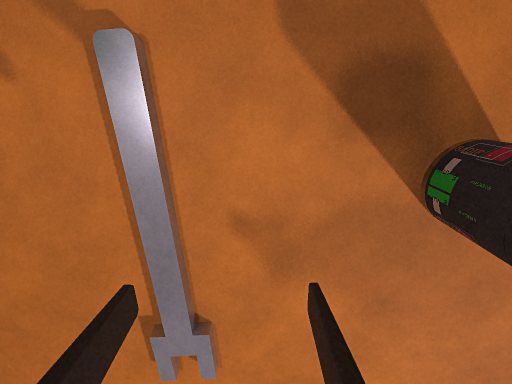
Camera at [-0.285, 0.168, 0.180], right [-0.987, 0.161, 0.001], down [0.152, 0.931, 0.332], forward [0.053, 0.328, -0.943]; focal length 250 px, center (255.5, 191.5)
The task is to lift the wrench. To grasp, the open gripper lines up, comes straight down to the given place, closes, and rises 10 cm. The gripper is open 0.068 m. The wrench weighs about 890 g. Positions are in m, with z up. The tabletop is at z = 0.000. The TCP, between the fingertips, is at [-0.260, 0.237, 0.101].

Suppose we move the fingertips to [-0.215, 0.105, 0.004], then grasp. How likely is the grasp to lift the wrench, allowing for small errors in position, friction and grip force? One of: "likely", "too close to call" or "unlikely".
unlikely

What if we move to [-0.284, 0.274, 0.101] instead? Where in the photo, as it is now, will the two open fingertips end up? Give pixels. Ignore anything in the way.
[215, 357] and [370, 355]

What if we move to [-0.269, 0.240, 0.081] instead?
[176, 269] and [320, 267]

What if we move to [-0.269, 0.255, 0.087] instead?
[181, 303] and [325, 301]

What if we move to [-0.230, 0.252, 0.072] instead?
[115, 287] and [243, 286]
